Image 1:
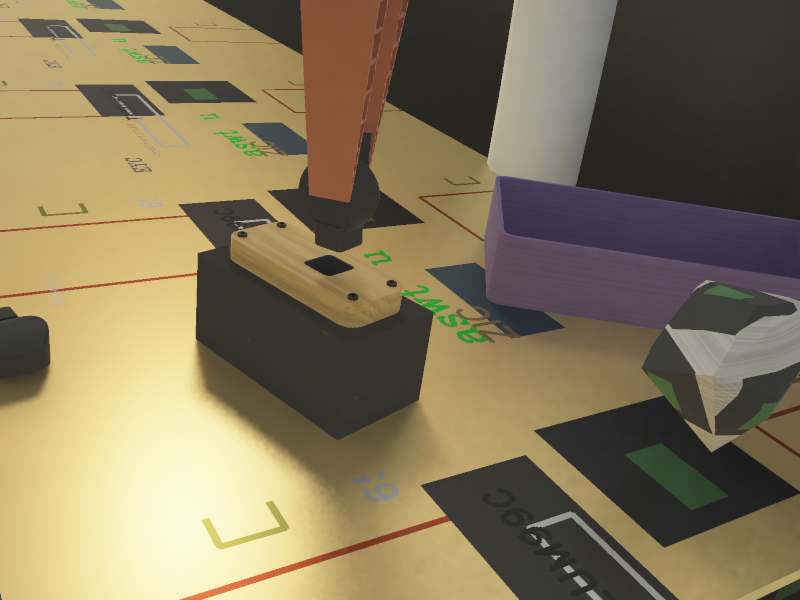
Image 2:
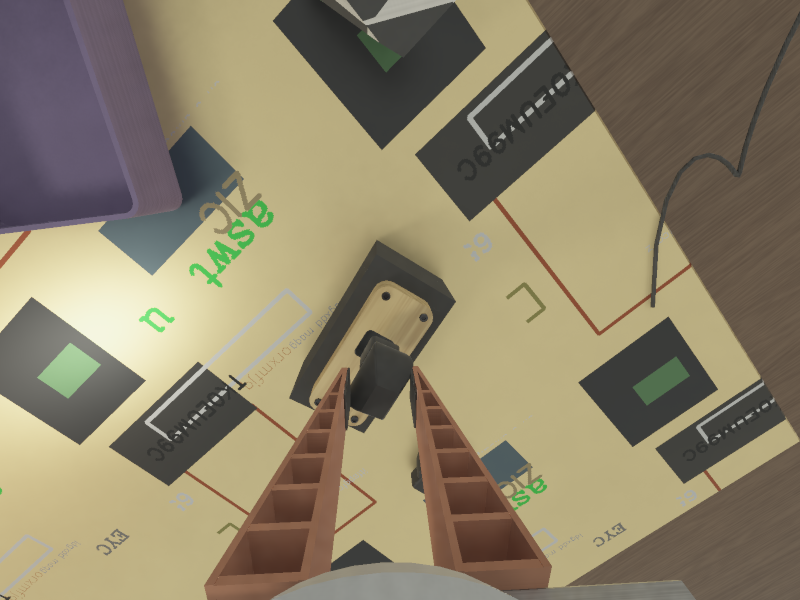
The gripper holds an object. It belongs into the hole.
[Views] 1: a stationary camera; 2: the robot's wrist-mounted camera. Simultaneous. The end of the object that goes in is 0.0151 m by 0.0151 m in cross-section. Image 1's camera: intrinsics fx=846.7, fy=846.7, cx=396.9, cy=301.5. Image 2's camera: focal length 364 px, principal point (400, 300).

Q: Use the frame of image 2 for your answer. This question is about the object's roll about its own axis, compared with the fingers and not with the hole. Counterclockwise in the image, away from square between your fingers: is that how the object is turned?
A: No

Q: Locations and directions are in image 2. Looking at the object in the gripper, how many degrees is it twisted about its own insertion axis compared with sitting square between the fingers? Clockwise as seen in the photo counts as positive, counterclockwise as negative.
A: 27°

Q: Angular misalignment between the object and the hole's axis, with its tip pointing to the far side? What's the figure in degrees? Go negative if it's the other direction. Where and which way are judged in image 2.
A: -6

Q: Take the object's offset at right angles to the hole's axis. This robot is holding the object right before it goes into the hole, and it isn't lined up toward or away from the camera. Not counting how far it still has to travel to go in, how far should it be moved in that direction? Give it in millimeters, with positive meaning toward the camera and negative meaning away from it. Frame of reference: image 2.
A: -3.9 mm

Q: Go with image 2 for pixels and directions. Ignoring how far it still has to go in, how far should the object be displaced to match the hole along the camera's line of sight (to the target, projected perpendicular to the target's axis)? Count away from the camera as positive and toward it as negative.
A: +3.9 mm

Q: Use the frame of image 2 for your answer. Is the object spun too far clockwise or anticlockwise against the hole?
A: anticlockwise

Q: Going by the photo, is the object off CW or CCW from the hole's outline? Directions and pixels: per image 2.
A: It's off 5° CCW.
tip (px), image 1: (338, 244)
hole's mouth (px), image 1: (329, 265)
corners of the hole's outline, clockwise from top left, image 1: (302, 262), (330, 254), (355, 267), (327, 276)
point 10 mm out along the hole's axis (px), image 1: (331, 243)
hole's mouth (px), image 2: (374, 348)
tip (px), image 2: (379, 351)
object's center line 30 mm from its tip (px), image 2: (379, 391)
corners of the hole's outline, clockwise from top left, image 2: (368, 329), (395, 343), (379, 366), (353, 353)
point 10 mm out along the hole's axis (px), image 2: (374, 357)
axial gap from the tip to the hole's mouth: 11.7 mm
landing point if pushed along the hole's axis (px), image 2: (379, 341)
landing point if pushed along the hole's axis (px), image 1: (335, 269)
